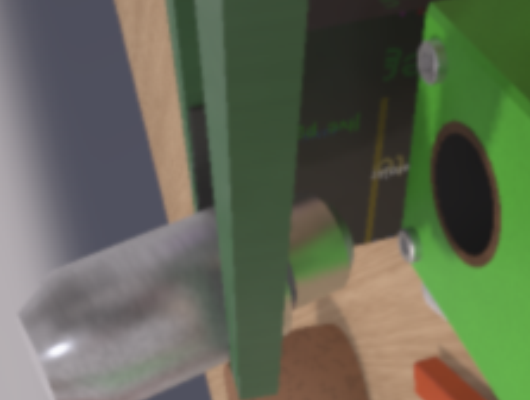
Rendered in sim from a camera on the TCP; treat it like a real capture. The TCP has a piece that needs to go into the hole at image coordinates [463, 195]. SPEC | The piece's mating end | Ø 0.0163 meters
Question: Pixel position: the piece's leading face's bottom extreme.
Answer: (346, 269)
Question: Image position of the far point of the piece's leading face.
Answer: (319, 239)
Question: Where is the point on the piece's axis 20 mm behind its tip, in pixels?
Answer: (220, 283)
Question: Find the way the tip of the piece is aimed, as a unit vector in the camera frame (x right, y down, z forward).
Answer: [0.88, -0.39, 0.27]
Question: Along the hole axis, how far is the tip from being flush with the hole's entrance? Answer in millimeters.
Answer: 13.0 mm
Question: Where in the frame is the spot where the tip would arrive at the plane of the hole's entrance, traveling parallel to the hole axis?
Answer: (411, 217)
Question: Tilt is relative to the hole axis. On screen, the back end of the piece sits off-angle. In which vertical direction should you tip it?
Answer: Up
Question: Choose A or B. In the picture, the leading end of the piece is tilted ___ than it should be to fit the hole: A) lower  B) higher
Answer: B
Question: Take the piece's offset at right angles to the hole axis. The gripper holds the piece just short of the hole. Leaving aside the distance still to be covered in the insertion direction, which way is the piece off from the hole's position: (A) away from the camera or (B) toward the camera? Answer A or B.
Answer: A
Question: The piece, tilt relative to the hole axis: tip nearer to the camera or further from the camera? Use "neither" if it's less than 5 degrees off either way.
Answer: Further
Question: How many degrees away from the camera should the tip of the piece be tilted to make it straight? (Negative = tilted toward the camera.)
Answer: -8.5°
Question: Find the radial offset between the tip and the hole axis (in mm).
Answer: 19.8
